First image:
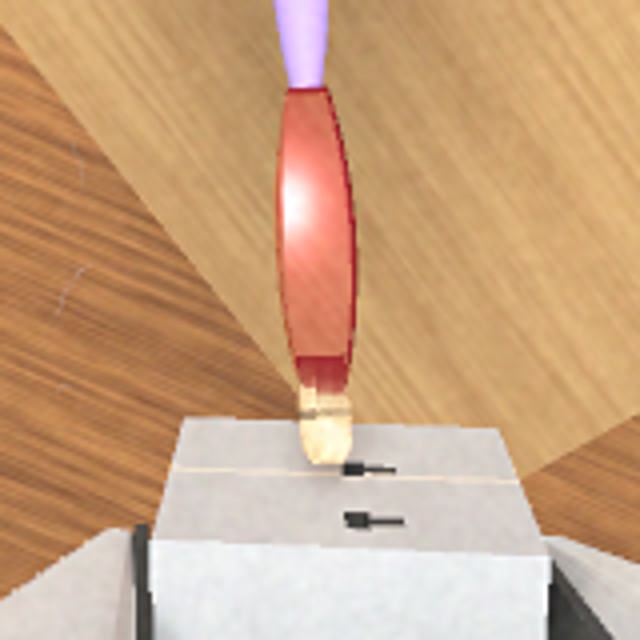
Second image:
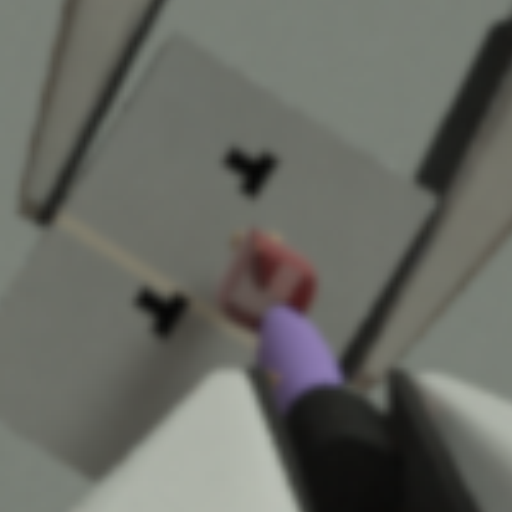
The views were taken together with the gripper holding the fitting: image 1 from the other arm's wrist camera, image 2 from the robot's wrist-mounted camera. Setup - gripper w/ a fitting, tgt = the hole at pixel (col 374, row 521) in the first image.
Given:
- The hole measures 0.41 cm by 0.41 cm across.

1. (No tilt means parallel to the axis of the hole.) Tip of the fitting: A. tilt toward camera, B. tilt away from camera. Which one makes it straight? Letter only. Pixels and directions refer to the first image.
B
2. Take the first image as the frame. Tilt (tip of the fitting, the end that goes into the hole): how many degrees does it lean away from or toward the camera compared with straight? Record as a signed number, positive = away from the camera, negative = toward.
-12°
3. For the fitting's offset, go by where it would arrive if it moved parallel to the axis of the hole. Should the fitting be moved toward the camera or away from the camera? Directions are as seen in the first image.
toward the camera
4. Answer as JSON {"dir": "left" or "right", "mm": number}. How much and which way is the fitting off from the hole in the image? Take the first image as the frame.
{"dir": "left", "mm": 3.8}
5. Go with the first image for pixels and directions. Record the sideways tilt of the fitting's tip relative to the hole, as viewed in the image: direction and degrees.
Right, 6°
